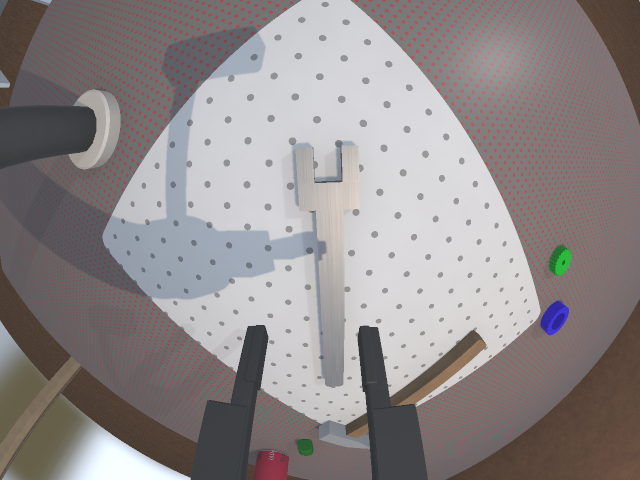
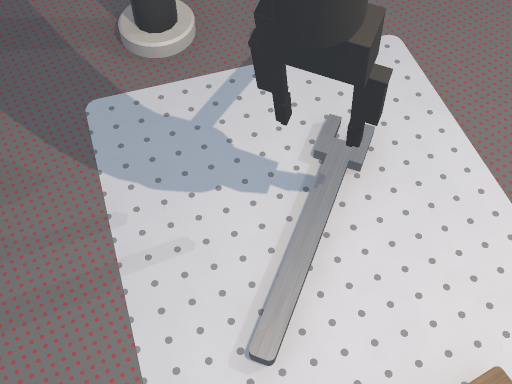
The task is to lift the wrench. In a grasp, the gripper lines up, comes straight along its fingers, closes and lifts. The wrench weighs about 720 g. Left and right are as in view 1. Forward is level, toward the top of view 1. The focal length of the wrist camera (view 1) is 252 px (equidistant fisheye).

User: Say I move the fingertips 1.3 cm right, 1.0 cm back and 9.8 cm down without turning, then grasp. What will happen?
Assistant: It's held firmly, and lifts cleanly.
